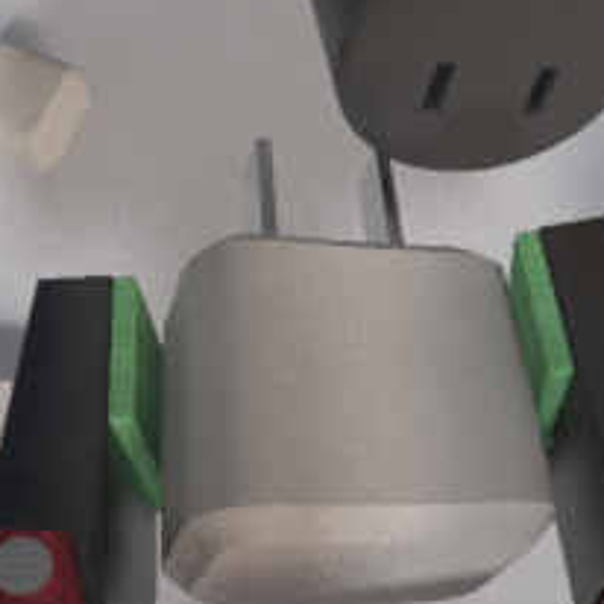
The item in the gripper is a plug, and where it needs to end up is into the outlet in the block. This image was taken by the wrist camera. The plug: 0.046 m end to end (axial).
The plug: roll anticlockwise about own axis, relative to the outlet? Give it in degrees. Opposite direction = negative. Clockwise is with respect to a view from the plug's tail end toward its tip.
-1
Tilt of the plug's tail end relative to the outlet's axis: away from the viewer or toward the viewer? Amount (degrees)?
away, 3°
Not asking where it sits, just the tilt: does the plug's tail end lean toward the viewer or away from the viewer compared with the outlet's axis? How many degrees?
away, 3°
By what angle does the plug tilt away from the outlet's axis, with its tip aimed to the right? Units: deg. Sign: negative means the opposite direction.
6
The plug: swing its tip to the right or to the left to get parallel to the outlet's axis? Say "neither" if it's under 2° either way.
left
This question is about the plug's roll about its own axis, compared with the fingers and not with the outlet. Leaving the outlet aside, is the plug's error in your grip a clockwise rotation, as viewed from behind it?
Yes
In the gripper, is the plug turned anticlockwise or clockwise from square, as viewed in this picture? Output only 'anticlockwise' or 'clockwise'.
clockwise
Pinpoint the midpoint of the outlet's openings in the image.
(490, 91)
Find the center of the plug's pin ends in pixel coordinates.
(315, 160)
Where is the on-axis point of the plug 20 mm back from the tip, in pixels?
(332, 322)
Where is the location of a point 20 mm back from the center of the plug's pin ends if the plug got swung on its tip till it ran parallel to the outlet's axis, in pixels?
(350, 311)
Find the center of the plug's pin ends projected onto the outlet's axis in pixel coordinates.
(504, 124)
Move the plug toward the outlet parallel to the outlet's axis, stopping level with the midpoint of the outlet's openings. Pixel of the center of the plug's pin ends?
(307, 126)
